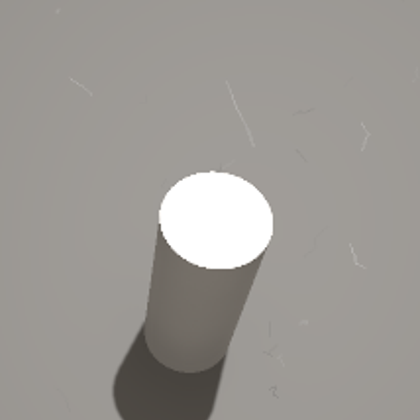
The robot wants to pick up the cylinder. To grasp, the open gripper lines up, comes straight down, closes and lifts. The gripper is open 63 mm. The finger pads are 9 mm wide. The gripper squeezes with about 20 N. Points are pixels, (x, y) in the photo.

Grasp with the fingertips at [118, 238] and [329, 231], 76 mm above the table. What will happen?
It's held firmly, and lifts cleanly.
